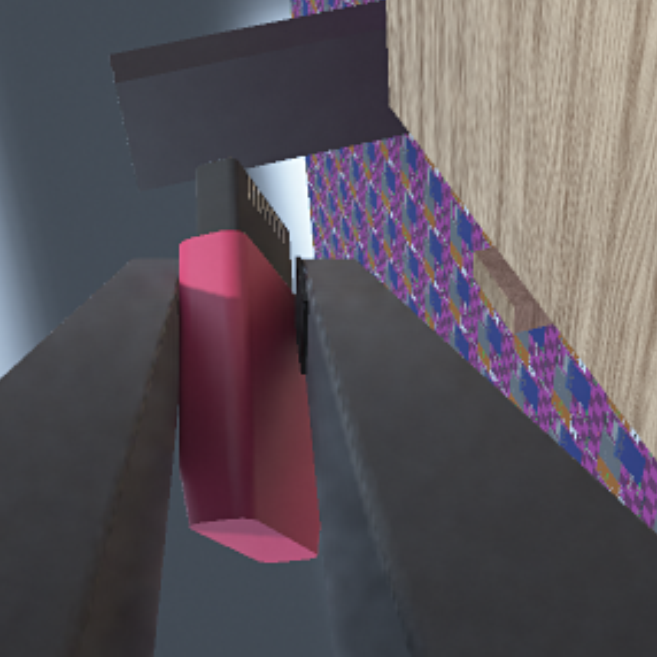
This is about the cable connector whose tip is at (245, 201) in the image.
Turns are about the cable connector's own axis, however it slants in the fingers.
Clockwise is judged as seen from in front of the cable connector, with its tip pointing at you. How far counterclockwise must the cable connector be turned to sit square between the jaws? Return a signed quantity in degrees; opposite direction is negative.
22
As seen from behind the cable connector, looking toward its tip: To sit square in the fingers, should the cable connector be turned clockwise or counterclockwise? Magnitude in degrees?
22° clockwise
